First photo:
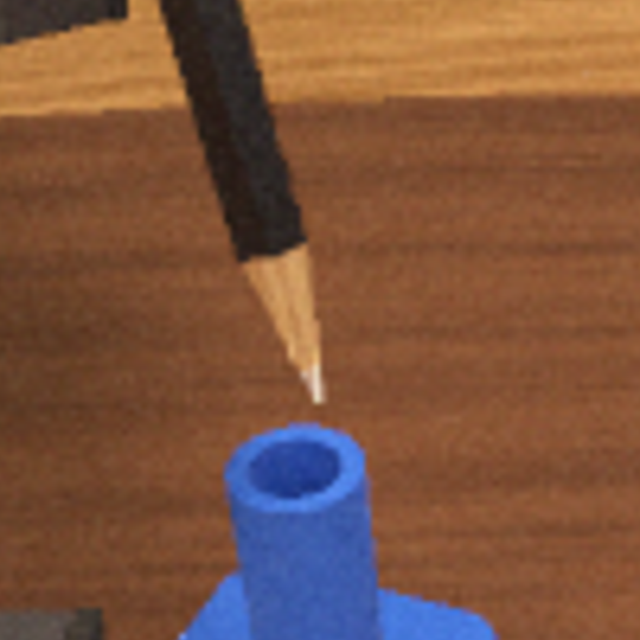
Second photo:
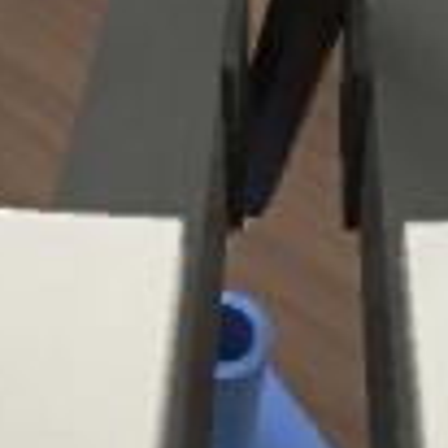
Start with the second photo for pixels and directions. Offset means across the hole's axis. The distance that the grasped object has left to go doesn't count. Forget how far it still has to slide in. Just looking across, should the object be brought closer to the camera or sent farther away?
closer
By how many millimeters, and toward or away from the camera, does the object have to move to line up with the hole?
8 mm toward the camera.
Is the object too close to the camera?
No.
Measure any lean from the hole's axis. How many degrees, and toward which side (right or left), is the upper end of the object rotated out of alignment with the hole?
5° to the right
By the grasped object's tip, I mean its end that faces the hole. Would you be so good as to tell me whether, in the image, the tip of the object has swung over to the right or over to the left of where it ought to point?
It has swung 5° over to the left.
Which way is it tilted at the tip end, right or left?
left
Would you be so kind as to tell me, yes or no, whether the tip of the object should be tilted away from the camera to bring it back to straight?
No
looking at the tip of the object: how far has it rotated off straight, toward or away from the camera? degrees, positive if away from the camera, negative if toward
+10°
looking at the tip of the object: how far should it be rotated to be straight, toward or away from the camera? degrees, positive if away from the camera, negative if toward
-10°
